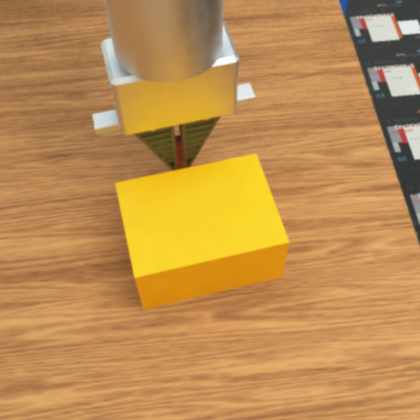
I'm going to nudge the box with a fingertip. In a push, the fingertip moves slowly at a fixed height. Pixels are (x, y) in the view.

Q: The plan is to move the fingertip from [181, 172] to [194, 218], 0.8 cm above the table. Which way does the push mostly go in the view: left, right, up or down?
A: down

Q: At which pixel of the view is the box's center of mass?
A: [200, 230]

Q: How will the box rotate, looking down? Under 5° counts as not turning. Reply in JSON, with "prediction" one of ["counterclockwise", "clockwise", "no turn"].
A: {"prediction": "no turn"}
